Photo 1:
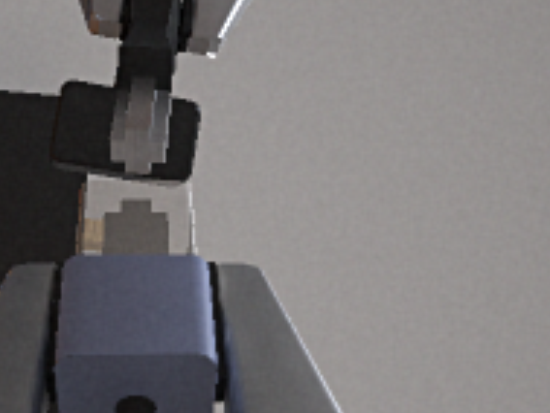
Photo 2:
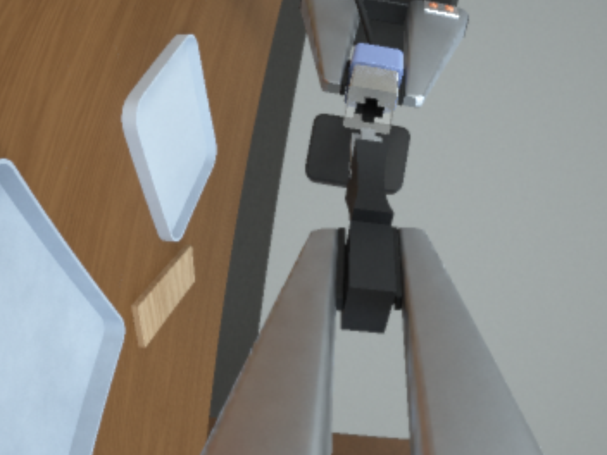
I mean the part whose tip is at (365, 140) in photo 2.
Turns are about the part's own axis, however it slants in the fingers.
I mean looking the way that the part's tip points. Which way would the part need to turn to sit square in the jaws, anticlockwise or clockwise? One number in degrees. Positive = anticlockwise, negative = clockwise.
10

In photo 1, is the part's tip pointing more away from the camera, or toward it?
Toward
